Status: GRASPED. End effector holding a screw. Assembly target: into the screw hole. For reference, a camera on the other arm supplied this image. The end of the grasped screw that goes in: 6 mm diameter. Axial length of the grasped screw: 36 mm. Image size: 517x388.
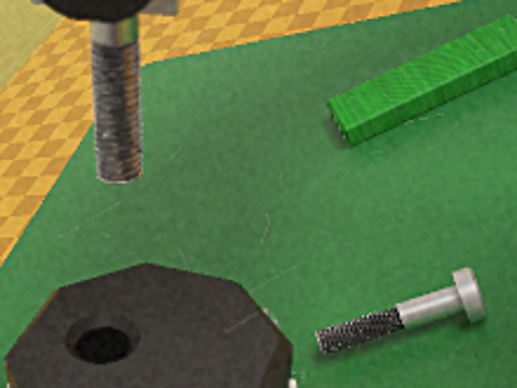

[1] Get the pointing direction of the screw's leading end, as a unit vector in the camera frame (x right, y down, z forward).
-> [0.00, 0.82, 0.57]
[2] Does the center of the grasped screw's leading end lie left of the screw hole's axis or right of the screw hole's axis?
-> Right
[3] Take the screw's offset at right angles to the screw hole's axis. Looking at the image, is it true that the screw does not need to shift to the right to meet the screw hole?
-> Yes
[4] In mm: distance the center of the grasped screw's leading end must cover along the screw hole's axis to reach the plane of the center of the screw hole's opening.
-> 22.1 mm
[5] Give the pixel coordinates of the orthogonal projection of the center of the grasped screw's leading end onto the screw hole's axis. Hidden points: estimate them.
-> (92, 201)
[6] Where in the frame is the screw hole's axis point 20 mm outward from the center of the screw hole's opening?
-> (93, 215)
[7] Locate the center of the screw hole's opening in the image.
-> (102, 337)
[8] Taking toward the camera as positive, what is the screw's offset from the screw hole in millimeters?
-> -6.1 mm
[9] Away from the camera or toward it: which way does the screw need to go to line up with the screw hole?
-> toward
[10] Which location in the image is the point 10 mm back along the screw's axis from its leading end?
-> (117, 102)
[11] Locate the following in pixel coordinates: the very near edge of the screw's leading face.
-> (120, 185)
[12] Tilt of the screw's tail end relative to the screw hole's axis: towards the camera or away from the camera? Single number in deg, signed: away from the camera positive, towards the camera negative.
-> 1
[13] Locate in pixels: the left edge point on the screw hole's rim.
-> (74, 339)
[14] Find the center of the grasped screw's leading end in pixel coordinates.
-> (119, 173)
